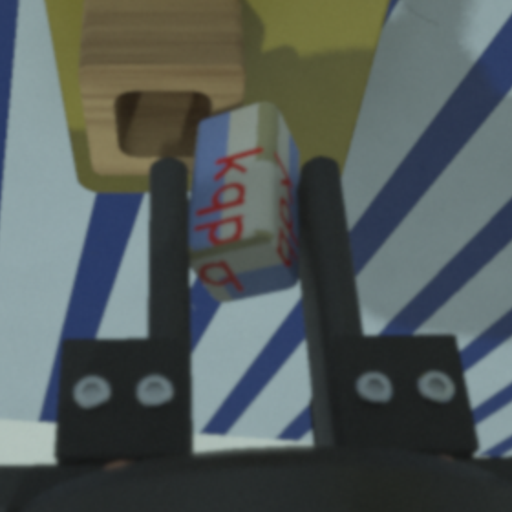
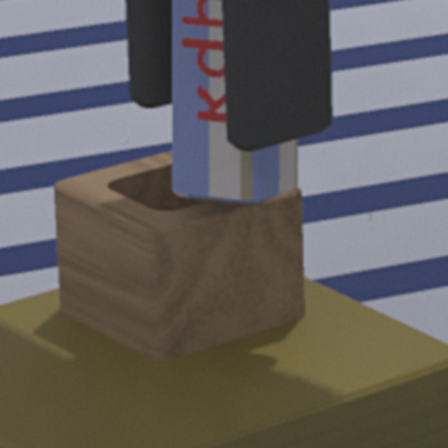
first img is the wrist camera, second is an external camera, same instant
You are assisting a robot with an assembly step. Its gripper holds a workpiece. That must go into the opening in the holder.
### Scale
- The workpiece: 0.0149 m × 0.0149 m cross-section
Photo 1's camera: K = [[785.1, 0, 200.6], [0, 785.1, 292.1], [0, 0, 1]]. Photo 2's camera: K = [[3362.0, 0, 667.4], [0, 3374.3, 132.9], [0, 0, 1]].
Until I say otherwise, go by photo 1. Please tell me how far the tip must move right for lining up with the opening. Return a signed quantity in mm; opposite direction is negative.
-15.2

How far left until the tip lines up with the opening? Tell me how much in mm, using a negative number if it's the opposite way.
15.2

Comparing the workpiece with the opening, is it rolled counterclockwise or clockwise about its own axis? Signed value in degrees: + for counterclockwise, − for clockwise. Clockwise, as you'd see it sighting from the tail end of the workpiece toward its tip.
26

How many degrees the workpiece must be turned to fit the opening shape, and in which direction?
26° clockwise

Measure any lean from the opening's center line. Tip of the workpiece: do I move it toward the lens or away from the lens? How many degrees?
Toward the lens, 7°

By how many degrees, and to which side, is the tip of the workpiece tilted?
6° to the right

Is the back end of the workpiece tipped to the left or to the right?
left

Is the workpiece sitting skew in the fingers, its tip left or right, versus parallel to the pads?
Right

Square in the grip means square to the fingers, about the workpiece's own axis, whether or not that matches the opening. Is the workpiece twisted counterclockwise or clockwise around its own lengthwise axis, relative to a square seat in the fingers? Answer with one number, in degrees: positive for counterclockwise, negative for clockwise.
26

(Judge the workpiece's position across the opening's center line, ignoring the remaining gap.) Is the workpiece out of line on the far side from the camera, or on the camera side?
On the far side from the camera, 0.8 mm.

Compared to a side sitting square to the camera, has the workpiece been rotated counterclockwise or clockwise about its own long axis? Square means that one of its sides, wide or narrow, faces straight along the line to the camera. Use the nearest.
Counterclockwise
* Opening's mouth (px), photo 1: [163, 125]
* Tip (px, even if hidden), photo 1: [249, 139]
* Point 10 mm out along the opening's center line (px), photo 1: [163, 169]
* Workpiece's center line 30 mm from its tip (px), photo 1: [241, 269]
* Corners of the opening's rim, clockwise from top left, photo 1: [112, 90], [213, 90], [210, 157], [119, 157]
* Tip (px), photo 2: [235, 191]
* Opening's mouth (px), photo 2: [177, 186]
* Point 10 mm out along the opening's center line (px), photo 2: [175, 123]
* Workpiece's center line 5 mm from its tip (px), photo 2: [235, 158]
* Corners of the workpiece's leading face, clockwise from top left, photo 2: [172, 195], [216, 179], [297, 187], [255, 204]
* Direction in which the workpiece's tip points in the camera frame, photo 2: [-0.02, 0.98, 0.18]
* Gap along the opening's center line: 3.4 mm
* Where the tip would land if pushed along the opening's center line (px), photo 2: [236, 213]
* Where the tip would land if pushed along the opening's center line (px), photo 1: [248, 125]
